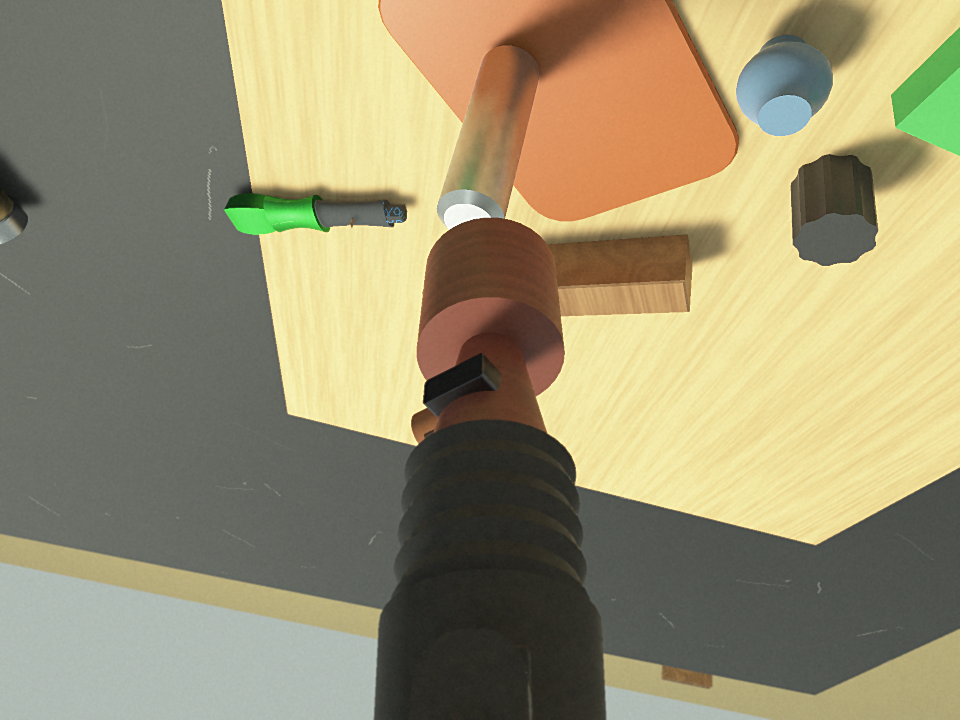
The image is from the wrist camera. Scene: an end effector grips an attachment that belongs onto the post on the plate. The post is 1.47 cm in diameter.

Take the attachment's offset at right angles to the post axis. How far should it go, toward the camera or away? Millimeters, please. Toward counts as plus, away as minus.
-3 mm

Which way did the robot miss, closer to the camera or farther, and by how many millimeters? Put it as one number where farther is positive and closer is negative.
-3 mm

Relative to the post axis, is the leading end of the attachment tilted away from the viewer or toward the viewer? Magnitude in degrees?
away, 18°

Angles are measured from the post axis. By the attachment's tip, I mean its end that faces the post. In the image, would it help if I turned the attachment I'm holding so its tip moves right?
Yes

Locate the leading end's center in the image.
(490, 273)

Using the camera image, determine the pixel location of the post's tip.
(468, 222)

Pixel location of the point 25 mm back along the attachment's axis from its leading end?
(490, 356)

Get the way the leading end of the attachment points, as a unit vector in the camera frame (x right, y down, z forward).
[0.01, -0.67, 0.74]

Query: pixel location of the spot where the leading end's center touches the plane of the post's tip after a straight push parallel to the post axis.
(503, 221)

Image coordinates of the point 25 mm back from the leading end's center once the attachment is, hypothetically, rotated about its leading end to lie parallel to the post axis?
(464, 379)
